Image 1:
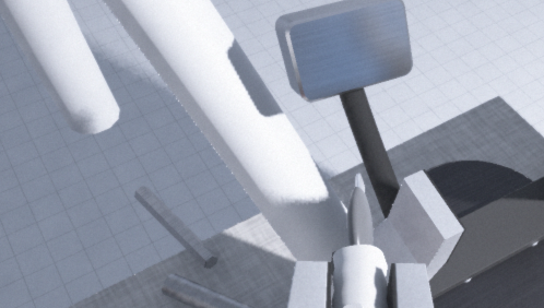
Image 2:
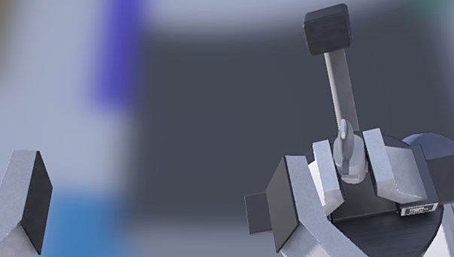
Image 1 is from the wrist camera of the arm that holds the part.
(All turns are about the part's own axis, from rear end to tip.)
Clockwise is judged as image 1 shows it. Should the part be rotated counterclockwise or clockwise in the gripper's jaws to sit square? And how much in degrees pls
Clockwise, 15.5°

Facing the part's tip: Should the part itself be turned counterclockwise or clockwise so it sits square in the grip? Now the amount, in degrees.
Counterclockwise, 15.5°

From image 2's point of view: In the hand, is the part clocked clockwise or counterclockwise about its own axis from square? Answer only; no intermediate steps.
Clockwise

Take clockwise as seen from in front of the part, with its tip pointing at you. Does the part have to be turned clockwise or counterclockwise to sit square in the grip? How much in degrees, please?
Counterclockwise, 15.5°
